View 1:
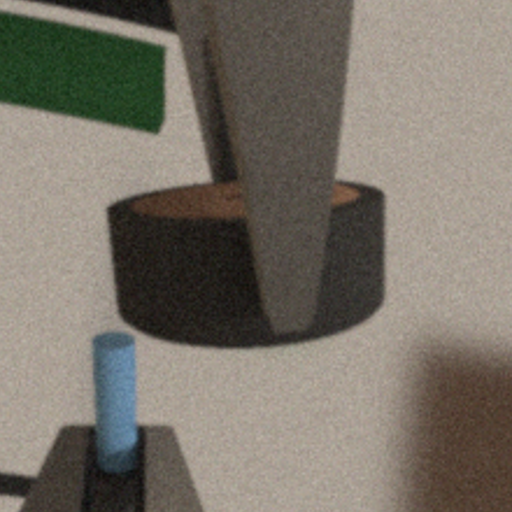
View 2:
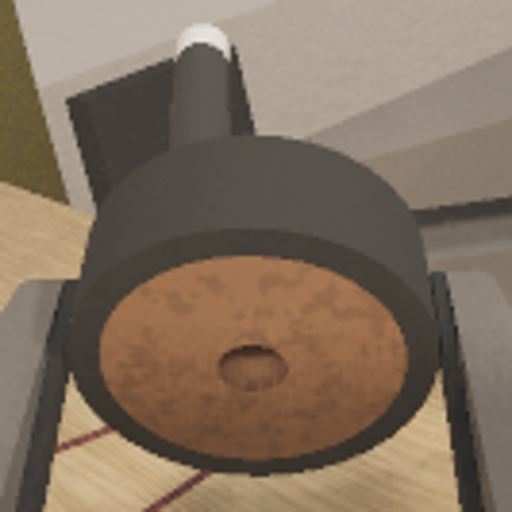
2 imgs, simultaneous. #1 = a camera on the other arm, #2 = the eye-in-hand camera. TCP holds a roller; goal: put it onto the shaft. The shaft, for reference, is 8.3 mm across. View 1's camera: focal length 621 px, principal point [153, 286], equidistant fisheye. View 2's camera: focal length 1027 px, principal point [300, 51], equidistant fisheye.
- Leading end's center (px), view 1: [250, 299]
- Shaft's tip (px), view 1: [113, 340]
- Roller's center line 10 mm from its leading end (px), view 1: [247, 241]
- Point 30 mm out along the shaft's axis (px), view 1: [109, 183]
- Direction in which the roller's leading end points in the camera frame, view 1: [0.09, 0.96, 0.28]
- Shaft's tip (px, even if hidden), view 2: [196, 346]
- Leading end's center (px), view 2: [255, 268]
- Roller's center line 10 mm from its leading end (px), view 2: [253, 323]
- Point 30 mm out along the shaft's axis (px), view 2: [196, 493]
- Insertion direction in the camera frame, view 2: [-0.07, -0.44, 0.90]
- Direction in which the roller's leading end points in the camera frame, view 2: [-0.01, -0.52, 0.85]
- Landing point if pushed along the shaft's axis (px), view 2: [252, 216]
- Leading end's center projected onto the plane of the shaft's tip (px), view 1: [246, 363]
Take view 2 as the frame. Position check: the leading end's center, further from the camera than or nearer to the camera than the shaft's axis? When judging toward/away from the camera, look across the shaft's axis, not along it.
Nearer
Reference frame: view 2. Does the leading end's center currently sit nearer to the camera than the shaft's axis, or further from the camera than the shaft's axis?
Nearer
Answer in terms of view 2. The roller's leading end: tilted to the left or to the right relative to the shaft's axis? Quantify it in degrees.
3 degrees right
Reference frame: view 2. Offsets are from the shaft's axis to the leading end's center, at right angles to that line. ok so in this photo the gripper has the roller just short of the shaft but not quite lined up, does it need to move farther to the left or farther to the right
farther to the left
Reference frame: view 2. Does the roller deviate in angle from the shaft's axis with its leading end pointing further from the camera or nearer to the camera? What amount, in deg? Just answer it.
5 degrees nearer
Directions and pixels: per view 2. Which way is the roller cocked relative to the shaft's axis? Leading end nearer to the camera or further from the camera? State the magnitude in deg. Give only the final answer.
5 degrees nearer
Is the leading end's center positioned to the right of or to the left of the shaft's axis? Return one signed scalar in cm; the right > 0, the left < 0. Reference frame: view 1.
2.45
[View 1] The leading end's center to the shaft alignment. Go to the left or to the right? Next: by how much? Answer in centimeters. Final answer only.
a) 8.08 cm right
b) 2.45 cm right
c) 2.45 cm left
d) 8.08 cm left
c
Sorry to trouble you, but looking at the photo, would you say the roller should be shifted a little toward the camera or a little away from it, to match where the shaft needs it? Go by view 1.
away
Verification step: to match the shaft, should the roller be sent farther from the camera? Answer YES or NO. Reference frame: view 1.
YES
